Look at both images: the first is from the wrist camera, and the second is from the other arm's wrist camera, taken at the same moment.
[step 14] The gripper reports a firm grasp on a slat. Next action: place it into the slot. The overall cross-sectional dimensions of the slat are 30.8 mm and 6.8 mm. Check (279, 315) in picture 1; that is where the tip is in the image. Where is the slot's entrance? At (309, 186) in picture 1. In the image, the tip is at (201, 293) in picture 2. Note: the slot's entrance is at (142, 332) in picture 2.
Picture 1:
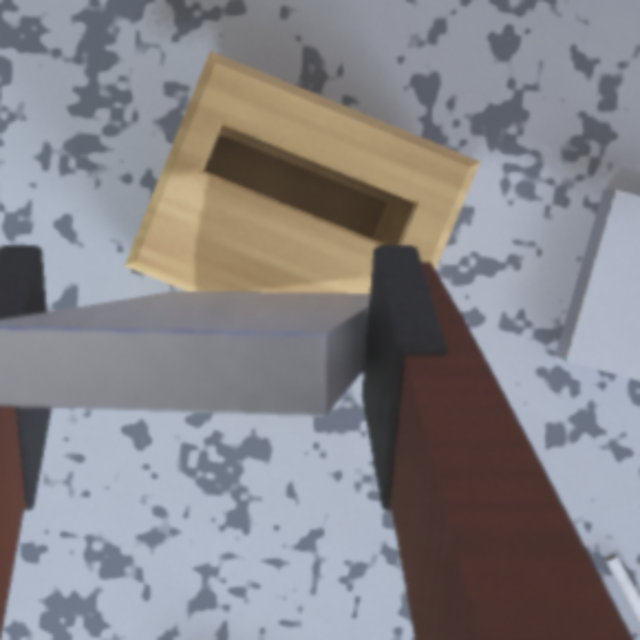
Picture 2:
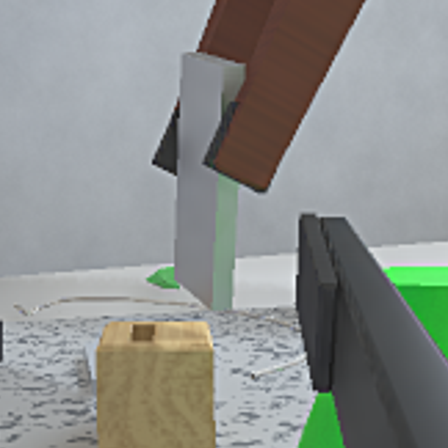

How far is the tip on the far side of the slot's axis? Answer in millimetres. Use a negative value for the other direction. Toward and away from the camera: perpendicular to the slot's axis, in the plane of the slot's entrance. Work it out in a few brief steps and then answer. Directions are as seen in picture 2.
Tip at (201, 293), slot at (142, 332)
Gap along the axis ≈ 11.9 mm
Pushed straight in, it lands at (202, 331)
Its miss has a component of 1.1 px farther from the camera
Scale that way ≈ 0.55 px/mm
Offset = 1.1 / 0.55 = 2.0 mm
Answer: 2.0
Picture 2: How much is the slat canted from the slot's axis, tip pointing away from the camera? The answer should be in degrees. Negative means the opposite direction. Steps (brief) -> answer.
If it were straight, the slat would be seen about 82° from end-on
It's seen about 70° from end-on
Its back end leans 82 - 70 = 12° closer to the camera, so its tip points farther from the camera
Answer: 12
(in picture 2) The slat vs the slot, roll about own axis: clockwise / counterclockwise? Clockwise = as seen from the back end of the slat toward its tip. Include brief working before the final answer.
Across its tip, its midline runs from (191, 294) to (211, 292)
Matched to the slot, that would run from (191, 293) to (212, 294)
So it's rolled about 22° counterclockwise
Answer: Counterclockwise
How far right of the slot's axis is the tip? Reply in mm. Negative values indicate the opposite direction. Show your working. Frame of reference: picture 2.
Tip at (201, 293), slot at (142, 332)
Gap along the axis ≈ 11.9 mm
Pushed straight in, it lands at (202, 331)
Its miss has a component of 60.2 px right
Scale that way ≈ 3.16 px/mm
Offset = 60.2 / 3.16 = 19.1 mm
Answer: 19.1
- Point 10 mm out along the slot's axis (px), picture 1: (315, 186)
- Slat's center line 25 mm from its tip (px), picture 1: (247, 328)
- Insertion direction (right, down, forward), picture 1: [0.00, -0.08, 1.00]
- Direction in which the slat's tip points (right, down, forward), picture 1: [0.21, -0.05, 0.98]
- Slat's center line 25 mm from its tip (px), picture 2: (204, 218)
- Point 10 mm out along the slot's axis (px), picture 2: (141, 301)
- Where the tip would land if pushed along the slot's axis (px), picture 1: (274, 308)
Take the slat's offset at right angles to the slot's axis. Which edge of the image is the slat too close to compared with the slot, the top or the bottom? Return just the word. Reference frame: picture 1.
bottom
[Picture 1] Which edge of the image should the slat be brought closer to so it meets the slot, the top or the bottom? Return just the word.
top
